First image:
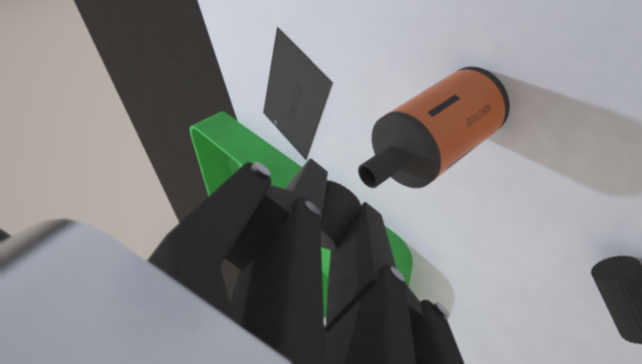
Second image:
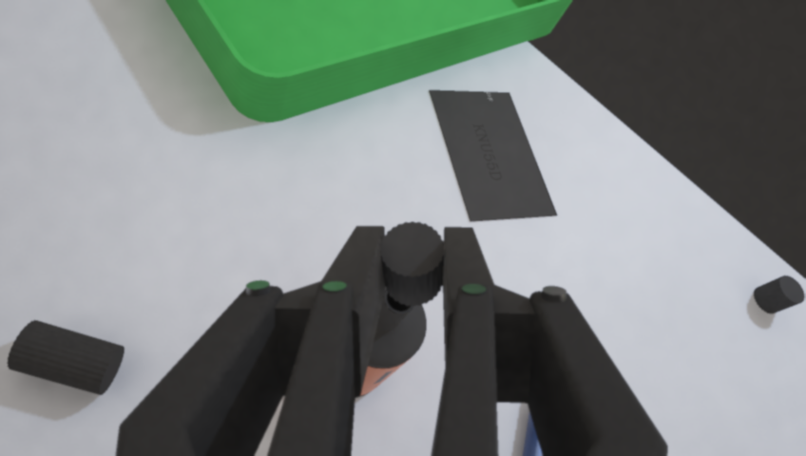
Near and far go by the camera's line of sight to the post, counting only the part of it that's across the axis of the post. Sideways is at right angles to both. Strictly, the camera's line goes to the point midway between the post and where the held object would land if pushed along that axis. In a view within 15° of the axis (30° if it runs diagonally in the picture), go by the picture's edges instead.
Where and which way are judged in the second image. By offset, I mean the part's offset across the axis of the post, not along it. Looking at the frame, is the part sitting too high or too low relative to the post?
Too high
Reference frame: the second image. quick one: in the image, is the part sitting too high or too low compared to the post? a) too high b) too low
a
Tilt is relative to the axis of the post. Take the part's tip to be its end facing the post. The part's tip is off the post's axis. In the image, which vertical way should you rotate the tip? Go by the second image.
Up
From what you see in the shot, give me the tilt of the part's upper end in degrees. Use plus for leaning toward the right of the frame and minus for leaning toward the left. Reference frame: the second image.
-20°
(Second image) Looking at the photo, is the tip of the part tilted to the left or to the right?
To the right.
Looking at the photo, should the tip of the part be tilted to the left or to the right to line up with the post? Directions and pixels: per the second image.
To the left.
